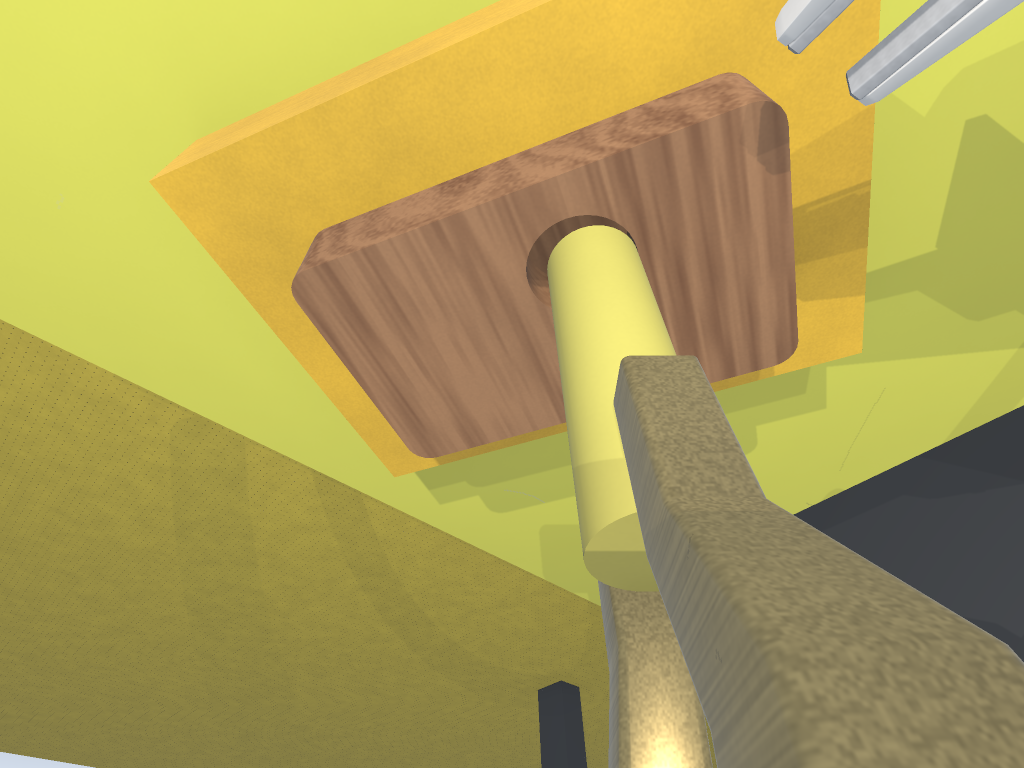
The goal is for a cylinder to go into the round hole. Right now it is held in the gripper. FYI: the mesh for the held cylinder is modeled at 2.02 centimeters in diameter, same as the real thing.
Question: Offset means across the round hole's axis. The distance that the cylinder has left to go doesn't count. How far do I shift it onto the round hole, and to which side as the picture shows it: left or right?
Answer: 2.3 mm to the left
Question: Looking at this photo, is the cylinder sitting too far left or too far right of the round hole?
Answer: It's sitting too far right.
